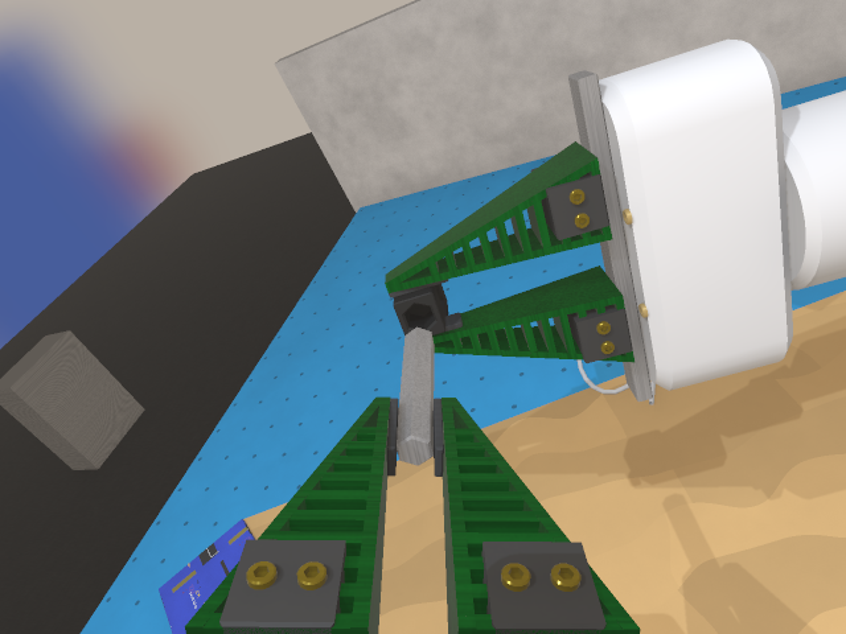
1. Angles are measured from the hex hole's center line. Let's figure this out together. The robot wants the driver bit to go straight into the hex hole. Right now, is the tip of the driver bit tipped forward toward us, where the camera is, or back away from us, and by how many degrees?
Forward toward us, 2.3 degrees.
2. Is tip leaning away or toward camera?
toward
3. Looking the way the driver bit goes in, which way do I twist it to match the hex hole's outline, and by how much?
Counterclockwise, 8.0°
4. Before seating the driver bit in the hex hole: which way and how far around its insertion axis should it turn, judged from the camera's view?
counterclockwise 8.0°
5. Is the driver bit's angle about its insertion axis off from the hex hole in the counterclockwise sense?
No.
